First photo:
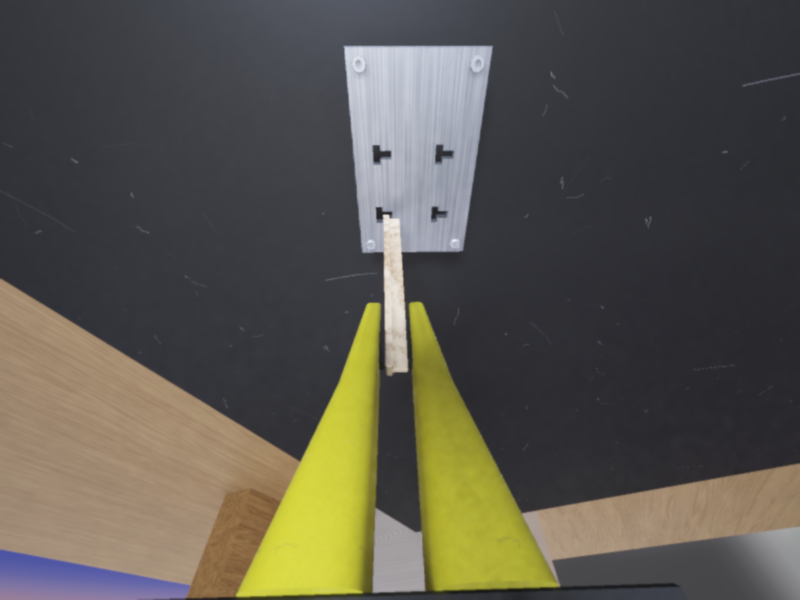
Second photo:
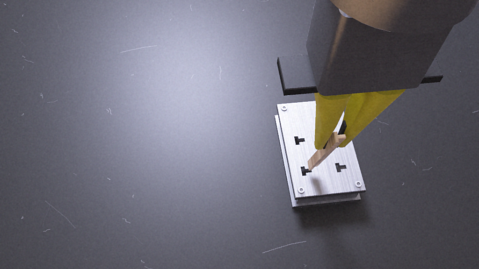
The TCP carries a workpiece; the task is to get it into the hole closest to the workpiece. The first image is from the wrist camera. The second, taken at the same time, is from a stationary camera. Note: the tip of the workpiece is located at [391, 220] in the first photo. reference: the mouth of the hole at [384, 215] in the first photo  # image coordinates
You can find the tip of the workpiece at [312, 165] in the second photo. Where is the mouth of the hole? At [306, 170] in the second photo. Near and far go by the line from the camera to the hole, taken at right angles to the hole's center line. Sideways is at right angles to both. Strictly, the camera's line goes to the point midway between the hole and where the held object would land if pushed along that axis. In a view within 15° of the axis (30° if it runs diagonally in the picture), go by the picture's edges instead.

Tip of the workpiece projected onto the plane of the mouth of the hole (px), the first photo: [391, 214]
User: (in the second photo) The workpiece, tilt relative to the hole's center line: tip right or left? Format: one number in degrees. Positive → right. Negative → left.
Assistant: -7
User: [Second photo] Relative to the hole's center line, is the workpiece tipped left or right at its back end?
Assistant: Right
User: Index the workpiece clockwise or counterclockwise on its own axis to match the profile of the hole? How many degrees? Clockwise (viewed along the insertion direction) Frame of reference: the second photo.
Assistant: 0°
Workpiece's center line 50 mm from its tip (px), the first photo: [394, 299]
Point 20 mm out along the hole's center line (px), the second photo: [310, 159]
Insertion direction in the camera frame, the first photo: [-0.02, -0.62, 0.78]
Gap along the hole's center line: 7.8 mm
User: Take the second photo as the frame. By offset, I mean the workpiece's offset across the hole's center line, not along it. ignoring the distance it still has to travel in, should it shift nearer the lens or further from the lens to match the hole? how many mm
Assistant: nearer the lens, 2.1 mm
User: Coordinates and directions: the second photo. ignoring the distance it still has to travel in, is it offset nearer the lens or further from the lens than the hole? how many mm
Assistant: further from the lens, 2.1 mm
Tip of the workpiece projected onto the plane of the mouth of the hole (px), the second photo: [311, 169]
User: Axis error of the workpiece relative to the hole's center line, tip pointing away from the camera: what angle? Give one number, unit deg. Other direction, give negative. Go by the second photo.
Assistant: +12
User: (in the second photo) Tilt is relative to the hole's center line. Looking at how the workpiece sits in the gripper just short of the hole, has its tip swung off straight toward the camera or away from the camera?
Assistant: Its tip has swung 12° away from the camera.
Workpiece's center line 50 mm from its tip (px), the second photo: [328, 149]
